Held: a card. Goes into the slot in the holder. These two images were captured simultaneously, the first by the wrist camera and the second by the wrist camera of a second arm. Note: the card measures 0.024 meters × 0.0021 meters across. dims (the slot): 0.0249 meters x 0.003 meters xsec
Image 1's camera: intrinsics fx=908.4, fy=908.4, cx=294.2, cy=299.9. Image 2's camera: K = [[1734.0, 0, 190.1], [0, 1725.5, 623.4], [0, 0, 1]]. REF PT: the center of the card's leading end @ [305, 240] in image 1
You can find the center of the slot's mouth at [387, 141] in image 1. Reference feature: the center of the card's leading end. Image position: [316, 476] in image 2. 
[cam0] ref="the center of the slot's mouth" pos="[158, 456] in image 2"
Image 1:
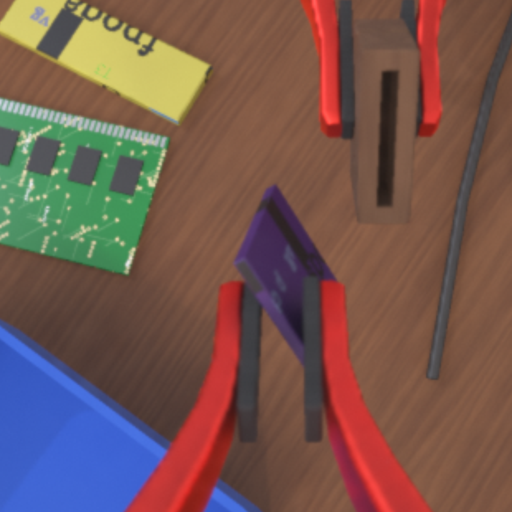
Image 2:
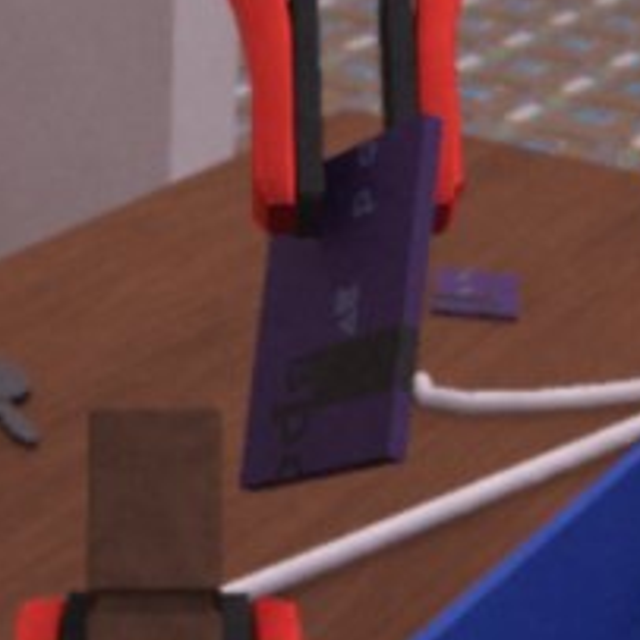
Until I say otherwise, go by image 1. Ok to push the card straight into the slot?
No. Swing the card's rear end 7° to the right, pivoting on its leading end. Roll it 31° clockwise, as seen from its rear end. Shift the card 16.7 mm to the right and 15.7 mm nearer to the camera. Then slide it straight in.
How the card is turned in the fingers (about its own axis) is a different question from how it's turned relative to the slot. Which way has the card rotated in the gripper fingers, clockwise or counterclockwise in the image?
Counterclockwise
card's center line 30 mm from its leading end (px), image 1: [283, 318]
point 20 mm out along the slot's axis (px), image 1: [398, 182]
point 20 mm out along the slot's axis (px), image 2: [159, 226]
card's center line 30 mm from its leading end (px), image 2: [353, 171]
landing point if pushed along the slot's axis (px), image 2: [317, 502]
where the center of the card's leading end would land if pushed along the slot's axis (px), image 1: [305, 234]
